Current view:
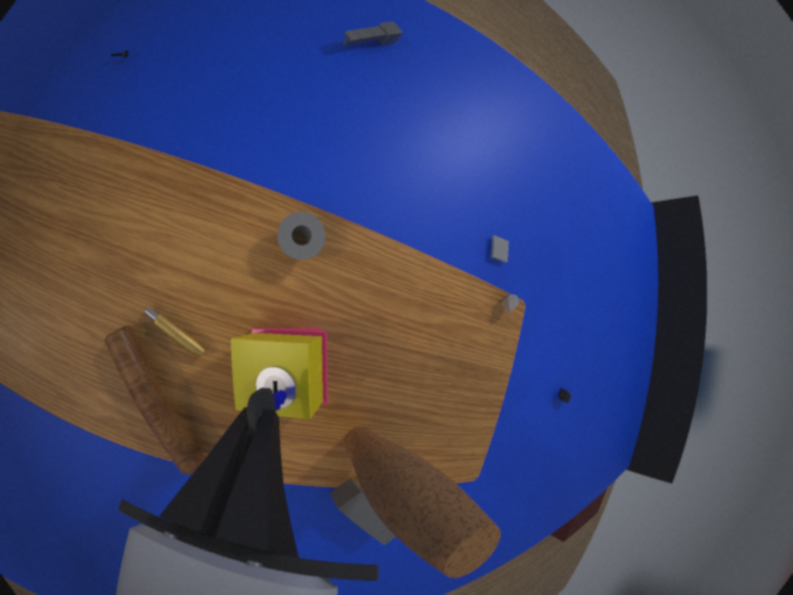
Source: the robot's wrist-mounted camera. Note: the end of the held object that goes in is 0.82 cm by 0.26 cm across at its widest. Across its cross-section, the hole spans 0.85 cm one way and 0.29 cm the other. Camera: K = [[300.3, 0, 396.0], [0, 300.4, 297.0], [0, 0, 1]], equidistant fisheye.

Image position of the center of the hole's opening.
(275, 388)
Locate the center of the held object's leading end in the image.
(284, 395)
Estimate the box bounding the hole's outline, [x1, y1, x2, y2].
[272, 380, 278, 395]
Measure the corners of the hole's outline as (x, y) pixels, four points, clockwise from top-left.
(272, 380), (277, 381), (278, 395), (273, 395)
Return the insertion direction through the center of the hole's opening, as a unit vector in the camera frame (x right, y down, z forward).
[-0.01, 0.01, 1.00]
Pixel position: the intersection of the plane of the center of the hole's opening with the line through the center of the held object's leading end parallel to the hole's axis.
(285, 394)
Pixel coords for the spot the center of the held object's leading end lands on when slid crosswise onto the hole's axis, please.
(274, 388)
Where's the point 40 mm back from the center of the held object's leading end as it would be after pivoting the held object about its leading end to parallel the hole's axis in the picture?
(254, 422)
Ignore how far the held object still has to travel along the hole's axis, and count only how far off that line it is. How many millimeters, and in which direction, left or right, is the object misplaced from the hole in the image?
5.6 mm, right
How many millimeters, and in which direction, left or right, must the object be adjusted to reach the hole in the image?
5.6 mm, left
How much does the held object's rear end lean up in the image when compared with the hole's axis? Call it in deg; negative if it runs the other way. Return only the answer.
0
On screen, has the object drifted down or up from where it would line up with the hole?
Down
